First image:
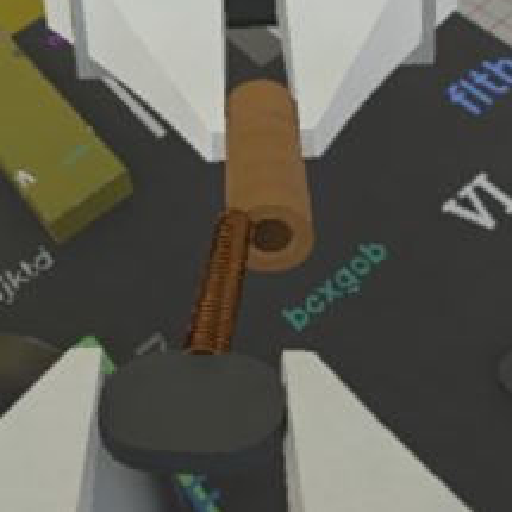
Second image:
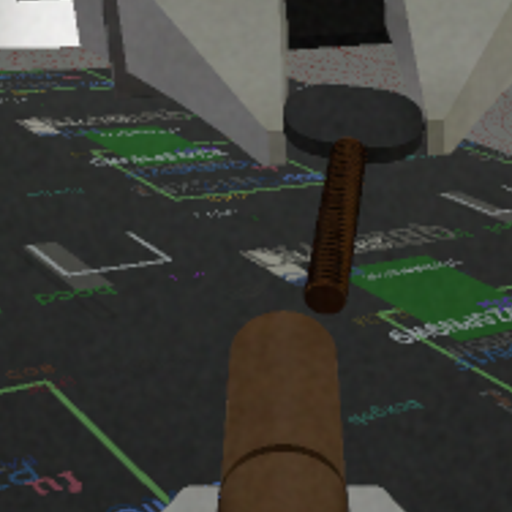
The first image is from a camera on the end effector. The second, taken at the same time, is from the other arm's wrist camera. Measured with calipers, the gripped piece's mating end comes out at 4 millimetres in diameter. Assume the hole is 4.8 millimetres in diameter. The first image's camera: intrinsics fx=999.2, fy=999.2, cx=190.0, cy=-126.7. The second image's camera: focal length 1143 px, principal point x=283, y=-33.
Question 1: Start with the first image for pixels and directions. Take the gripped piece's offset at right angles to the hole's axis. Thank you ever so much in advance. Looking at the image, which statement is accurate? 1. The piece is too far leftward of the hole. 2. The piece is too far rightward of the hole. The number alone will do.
1
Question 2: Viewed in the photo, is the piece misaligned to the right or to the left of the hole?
Left
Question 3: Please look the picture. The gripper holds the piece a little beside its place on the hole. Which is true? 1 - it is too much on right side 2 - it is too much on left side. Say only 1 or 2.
2
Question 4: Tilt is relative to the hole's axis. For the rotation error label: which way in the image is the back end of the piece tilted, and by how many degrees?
Left, 8°
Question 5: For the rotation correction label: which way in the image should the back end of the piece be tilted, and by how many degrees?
Right, 8°
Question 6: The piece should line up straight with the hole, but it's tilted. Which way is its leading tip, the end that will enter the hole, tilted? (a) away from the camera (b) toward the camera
a
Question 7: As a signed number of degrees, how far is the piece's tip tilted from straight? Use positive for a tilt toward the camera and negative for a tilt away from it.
-10°
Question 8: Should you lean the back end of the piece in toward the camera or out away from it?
away
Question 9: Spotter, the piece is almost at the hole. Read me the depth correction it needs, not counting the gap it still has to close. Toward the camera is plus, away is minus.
-4 mm
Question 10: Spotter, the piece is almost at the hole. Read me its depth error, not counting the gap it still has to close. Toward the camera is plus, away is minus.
+4 mm
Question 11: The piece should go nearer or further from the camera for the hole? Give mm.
Further, 4 mm.
